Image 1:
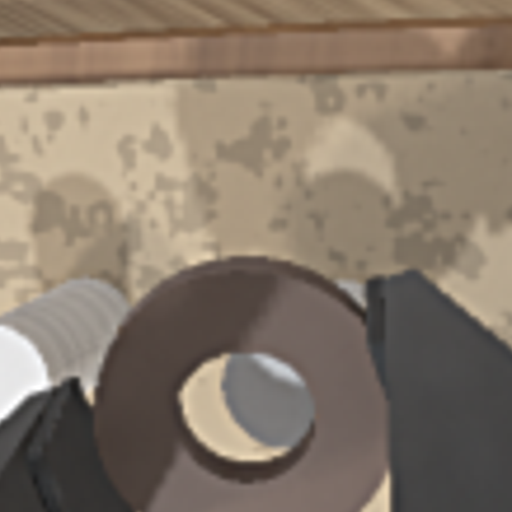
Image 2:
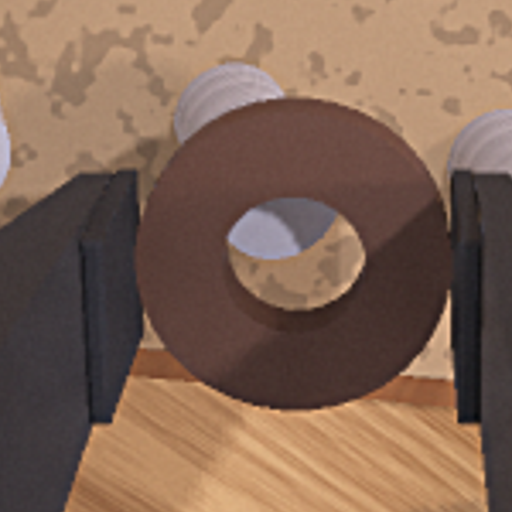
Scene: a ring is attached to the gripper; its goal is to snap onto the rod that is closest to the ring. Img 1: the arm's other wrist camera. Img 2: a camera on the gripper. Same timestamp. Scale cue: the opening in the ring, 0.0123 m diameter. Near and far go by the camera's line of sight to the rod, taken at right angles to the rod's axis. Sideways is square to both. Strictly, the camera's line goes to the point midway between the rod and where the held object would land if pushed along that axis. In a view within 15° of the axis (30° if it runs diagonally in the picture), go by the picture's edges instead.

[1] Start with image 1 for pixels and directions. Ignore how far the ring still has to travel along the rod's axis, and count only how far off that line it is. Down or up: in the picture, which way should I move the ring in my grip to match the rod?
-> down

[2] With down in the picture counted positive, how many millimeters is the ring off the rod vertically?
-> -1.2 mm

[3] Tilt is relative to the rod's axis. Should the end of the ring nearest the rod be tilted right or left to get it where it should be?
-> right

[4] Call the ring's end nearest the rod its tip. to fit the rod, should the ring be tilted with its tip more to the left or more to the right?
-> right

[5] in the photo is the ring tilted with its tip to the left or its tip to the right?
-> left
